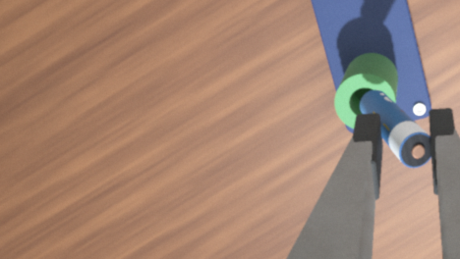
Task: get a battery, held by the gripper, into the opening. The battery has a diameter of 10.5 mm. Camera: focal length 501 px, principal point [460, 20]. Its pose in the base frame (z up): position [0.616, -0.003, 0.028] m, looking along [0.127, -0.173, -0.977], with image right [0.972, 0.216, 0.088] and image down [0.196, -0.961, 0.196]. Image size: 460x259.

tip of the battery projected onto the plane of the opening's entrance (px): [376, 90]
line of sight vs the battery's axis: 24 deg
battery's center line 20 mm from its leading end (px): [391, 122]
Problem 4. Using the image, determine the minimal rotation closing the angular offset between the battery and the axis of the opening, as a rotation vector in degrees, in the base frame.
[6, -19, 0]
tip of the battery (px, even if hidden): [374, 103]
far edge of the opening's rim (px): [361, 117]
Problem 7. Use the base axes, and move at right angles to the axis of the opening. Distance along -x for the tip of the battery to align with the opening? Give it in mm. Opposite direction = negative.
3
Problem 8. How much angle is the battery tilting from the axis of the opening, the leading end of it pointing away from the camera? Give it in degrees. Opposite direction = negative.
7
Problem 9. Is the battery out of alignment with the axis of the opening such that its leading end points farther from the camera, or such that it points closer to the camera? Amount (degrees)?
7 deg farther
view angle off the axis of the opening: 21 deg
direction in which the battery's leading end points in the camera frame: [-0.43, -0.15, 0.89]
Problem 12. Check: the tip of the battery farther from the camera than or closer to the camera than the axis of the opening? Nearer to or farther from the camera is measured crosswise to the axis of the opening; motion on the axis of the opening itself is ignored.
closer
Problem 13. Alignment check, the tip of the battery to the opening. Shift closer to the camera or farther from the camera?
farther
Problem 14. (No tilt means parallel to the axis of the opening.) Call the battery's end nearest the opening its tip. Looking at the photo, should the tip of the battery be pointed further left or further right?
It should be pointed further right.
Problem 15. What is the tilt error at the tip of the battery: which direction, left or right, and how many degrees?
Left, 19°
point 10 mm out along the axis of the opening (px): [362, 112]
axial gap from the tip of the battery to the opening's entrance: 14 mm
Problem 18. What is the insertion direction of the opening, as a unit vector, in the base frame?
[0.00, 0.00, -1.00]
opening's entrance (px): [365, 102]
